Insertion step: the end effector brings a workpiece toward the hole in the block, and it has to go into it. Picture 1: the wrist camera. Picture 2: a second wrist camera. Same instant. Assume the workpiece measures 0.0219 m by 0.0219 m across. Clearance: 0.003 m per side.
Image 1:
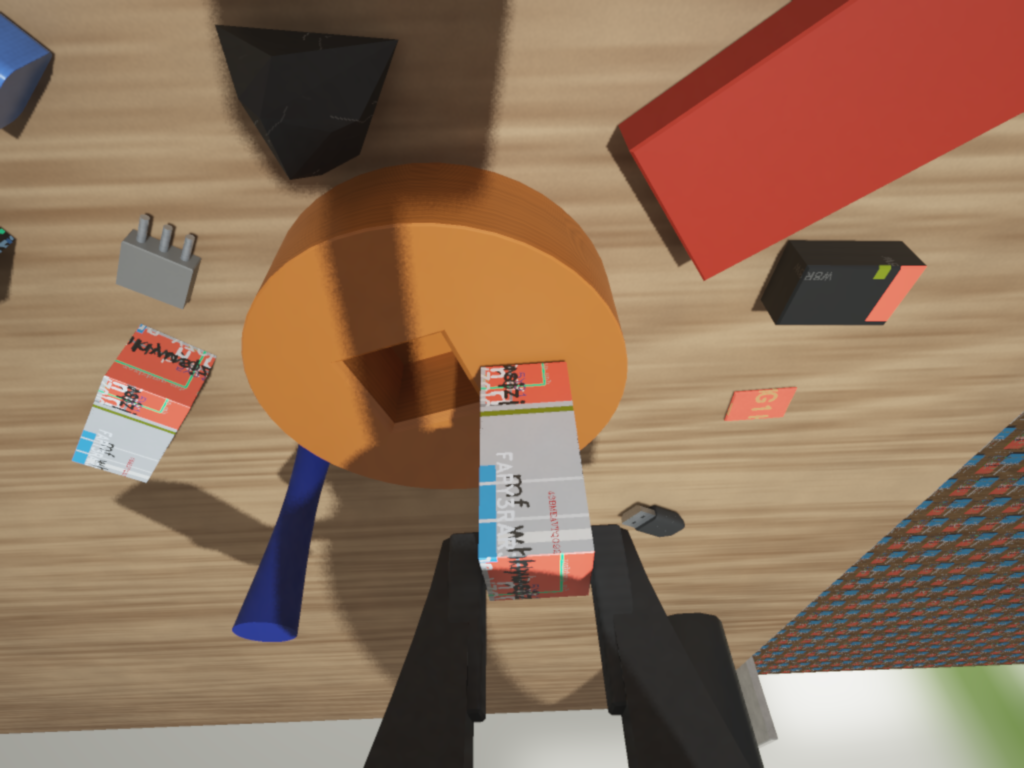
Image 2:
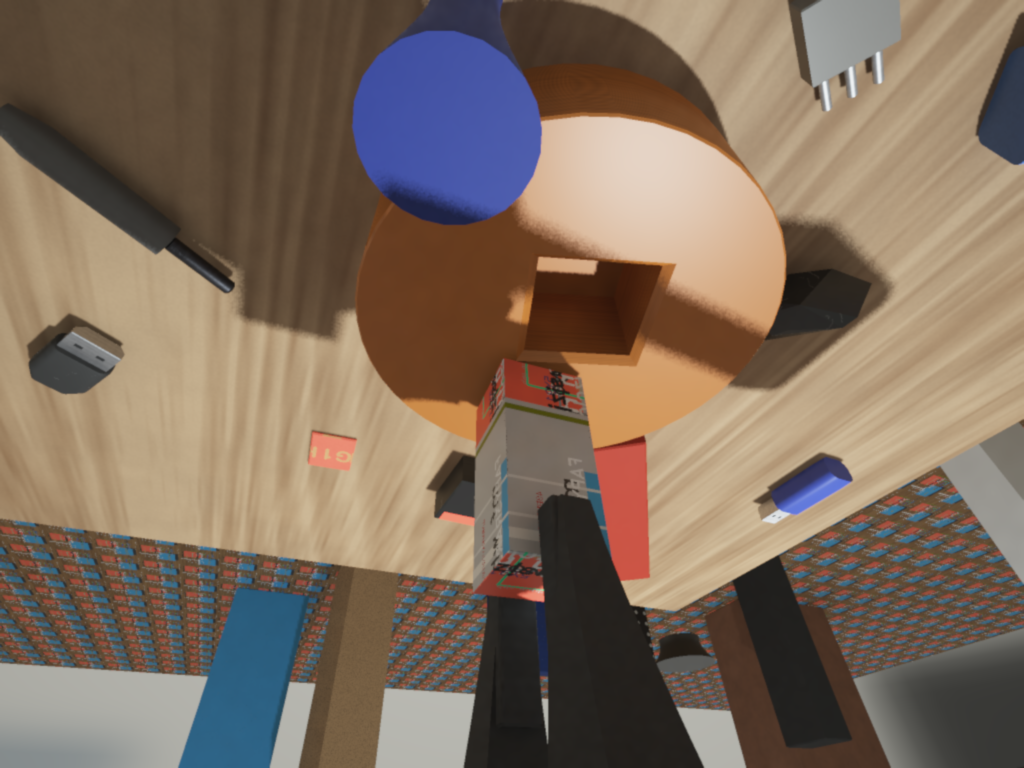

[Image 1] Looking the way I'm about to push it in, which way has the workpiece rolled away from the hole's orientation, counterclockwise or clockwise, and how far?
Clockwise, 15°.

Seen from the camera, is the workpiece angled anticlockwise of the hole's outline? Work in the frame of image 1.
No

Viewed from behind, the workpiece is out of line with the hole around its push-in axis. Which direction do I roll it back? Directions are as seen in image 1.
Counterclockwise

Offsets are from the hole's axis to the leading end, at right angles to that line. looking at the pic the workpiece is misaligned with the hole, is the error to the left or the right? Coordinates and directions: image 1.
to the right
